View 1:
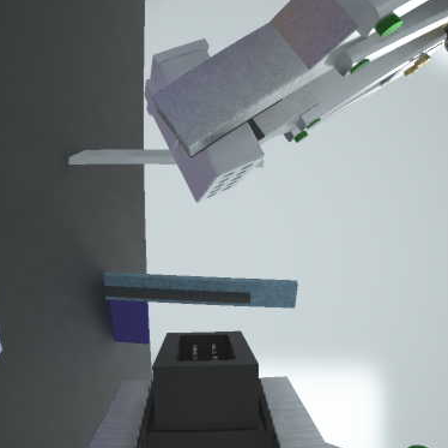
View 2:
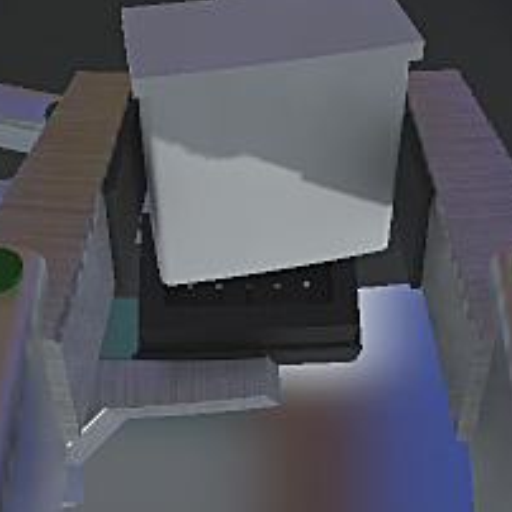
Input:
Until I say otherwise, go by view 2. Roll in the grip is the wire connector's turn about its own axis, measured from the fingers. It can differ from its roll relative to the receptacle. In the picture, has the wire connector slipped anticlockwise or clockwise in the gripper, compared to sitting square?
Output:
anticlockwise
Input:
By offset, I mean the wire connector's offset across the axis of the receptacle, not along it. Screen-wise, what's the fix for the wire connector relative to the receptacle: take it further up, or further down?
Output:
Take it further up on the screen.
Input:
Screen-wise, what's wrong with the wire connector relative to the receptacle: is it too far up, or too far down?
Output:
It's too far down on the screen.
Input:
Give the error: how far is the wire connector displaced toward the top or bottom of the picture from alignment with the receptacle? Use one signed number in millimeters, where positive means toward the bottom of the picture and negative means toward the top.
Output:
+5.7 mm
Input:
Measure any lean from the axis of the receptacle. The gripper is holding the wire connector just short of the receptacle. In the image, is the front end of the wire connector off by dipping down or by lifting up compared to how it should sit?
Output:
down
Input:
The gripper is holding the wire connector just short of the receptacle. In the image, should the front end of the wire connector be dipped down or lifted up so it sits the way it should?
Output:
up
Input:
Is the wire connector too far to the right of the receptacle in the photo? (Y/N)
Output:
Y
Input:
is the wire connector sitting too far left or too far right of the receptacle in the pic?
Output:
too far right
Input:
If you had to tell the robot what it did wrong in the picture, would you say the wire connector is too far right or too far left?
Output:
I'd say it's too far right.
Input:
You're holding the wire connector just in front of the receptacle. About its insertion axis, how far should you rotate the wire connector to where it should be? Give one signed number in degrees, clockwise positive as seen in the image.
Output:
+11°
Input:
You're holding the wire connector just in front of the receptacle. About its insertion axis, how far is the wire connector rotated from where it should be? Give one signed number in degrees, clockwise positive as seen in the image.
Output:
-11°
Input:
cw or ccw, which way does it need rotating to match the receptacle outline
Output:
cw
